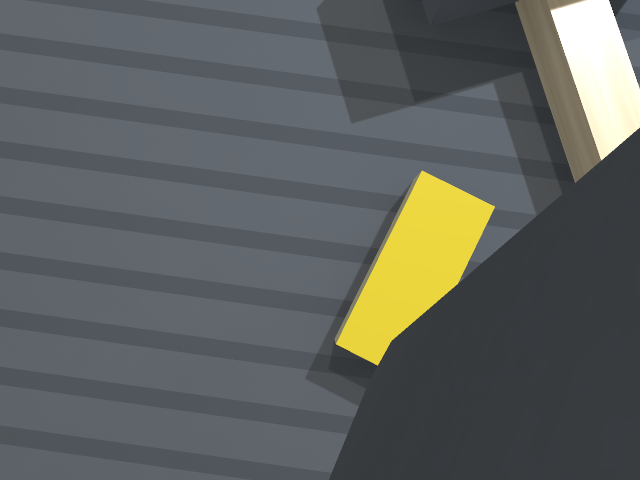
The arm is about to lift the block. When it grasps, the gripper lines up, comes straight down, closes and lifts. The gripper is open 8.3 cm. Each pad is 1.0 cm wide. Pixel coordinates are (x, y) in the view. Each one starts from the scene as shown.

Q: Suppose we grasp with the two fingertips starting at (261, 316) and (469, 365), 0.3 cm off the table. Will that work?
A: Yes.

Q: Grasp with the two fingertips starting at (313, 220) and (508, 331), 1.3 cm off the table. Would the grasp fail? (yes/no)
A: no

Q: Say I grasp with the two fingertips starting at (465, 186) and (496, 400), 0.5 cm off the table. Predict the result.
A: It slips out as the fingers close.

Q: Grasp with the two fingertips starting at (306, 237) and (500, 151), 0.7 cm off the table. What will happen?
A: It slips out as the fingers close.

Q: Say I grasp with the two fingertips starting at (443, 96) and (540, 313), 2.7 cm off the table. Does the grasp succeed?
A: No

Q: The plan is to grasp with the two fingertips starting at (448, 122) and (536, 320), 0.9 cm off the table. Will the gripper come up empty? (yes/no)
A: yes

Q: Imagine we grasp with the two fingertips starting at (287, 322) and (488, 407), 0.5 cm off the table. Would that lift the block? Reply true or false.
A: true

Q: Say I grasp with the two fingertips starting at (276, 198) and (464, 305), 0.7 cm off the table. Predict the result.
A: It's held firmly, and lifts cleanly.

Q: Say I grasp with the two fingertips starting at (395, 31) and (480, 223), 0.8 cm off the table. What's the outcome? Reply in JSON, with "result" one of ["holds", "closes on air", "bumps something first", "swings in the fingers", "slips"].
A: {"result": "bumps something first"}

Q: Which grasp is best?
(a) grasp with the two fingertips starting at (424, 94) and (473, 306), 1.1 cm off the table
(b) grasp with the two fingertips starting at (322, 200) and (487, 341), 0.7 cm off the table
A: (b)

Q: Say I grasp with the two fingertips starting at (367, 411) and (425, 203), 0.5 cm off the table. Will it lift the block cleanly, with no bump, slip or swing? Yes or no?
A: No
